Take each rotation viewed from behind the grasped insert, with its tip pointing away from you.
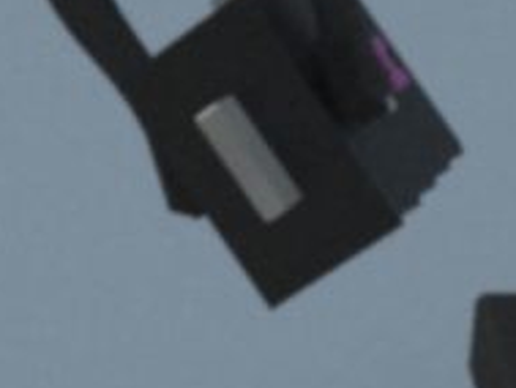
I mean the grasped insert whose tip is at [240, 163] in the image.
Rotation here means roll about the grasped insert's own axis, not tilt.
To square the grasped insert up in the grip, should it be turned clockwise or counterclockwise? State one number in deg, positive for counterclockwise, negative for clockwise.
4.2
